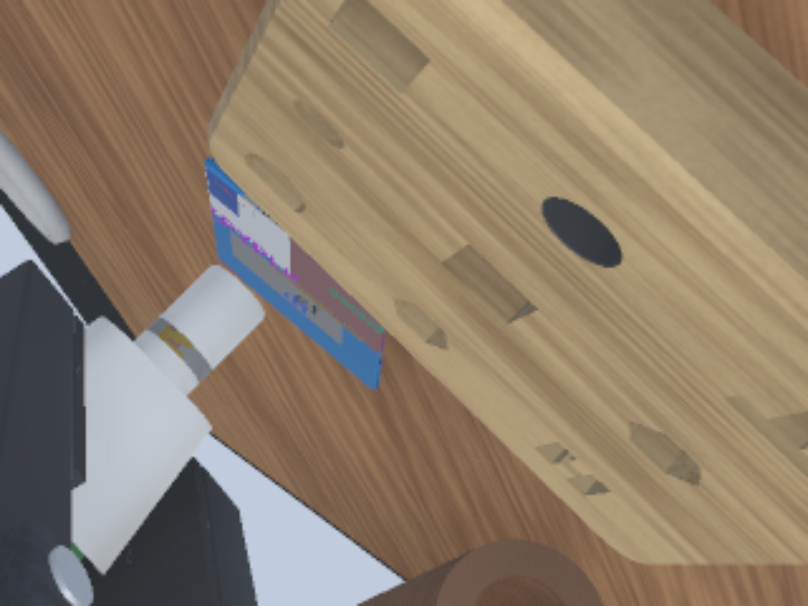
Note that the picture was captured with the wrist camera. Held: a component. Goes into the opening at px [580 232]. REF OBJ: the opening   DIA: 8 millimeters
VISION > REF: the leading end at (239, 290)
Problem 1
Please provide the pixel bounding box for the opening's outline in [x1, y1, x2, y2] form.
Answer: [542, 198, 620, 266]
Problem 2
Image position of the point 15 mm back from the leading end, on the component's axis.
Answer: (137, 390)
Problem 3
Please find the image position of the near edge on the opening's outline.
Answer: (598, 220)
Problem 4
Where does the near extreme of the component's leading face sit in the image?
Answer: (242, 283)
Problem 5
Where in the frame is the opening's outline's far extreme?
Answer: (564, 244)
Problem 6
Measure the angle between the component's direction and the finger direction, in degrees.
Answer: 64 degrees
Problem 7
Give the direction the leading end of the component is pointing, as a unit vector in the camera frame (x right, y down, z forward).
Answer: [0.71, -0.68, 0.16]
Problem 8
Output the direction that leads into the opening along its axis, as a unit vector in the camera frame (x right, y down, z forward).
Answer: [0.71, -0.68, 0.20]
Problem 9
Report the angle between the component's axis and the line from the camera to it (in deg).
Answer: 78 degrees
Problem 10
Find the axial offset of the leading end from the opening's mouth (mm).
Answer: 18.1 mm
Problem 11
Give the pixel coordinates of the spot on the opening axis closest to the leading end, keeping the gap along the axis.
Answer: (444, 377)
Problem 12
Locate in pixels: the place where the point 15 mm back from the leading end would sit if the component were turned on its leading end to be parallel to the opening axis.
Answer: (139, 390)
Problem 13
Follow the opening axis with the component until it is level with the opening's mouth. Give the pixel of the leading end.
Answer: (354, 175)
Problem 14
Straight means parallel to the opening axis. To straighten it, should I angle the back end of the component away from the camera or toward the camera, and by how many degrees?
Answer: Toward the camera, 2 degrees
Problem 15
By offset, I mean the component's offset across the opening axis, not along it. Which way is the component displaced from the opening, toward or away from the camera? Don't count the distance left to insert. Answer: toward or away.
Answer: away
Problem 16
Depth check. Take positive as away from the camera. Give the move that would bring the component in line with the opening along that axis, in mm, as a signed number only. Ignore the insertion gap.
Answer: -26.9
